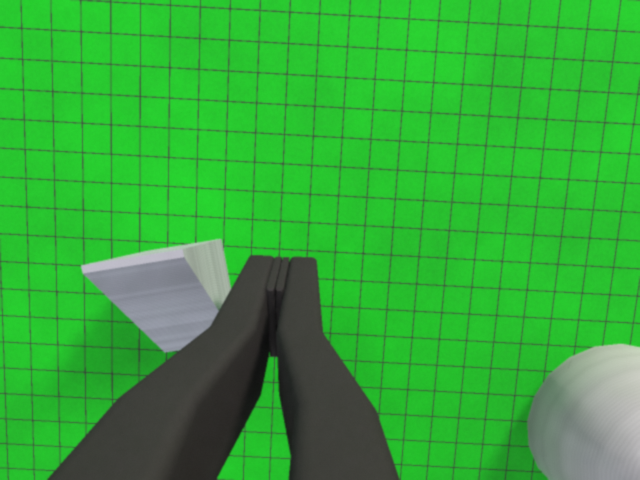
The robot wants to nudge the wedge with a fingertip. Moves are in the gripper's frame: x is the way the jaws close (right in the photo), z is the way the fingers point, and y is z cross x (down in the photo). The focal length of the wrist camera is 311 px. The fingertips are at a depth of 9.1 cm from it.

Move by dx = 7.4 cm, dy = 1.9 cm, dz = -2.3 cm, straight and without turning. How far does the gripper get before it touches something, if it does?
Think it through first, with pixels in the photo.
Path of the gripper's tip: (283, 289) to (564, 414)
Height above the table: 1.7 cm to 3.1 cm
Nothing is in the way.
Answer: All the way

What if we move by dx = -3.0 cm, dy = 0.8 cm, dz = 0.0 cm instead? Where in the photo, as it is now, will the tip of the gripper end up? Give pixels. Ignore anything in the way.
(186, 307)

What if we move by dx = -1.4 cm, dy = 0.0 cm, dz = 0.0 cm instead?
(236, 287)
